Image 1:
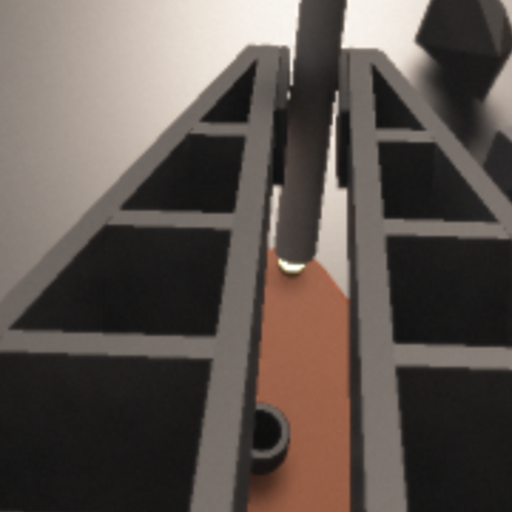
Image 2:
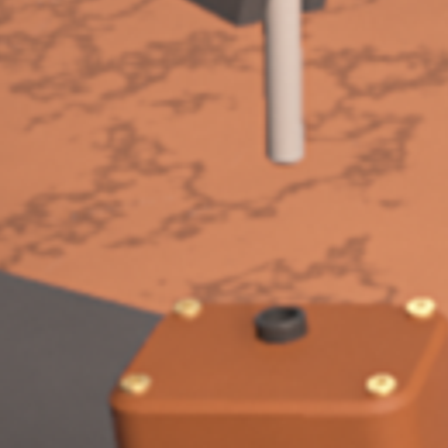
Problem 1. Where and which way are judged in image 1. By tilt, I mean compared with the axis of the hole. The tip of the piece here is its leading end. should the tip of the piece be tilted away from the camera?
yes

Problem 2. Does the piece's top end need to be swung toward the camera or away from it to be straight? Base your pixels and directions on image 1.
The top end needs to be swung toward the camera.

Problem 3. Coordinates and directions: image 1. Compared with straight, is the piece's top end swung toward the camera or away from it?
The top end is swung away from the camera.

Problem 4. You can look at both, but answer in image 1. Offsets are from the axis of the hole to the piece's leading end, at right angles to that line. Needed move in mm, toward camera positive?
7.9 mm

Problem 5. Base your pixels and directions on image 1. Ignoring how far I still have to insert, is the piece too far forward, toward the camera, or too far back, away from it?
It's too far back.

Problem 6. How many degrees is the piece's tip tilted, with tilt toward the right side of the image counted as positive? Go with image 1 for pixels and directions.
3.8°
